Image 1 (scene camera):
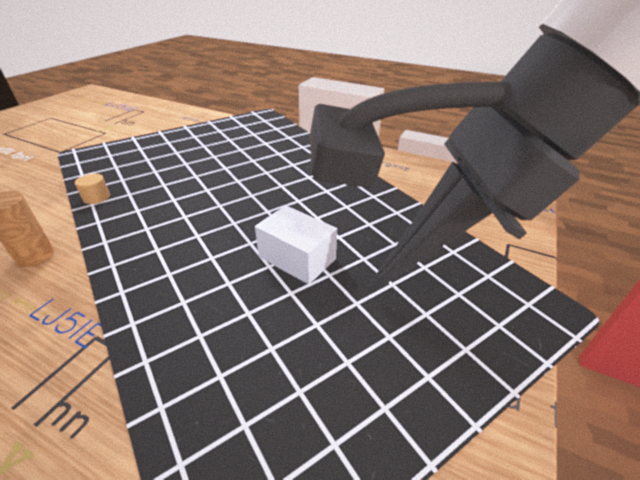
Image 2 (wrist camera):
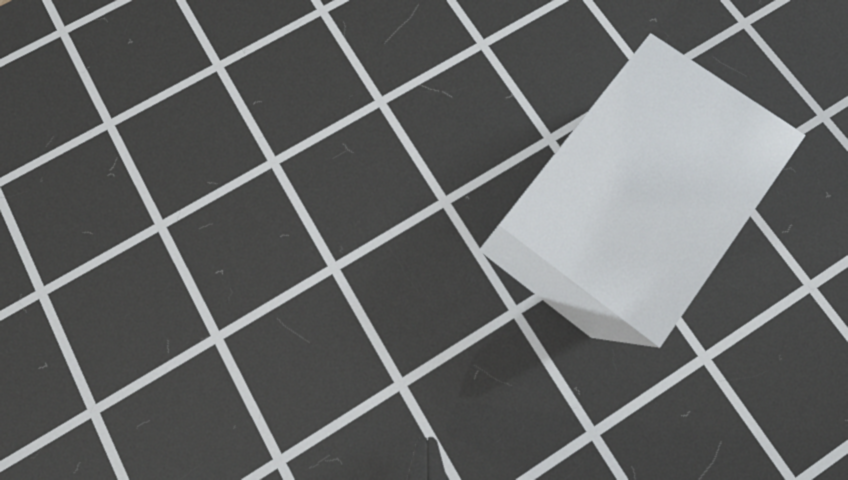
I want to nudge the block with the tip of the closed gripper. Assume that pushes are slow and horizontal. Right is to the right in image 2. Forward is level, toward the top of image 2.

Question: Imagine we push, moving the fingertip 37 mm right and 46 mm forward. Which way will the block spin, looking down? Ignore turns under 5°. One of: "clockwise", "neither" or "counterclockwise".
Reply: neither
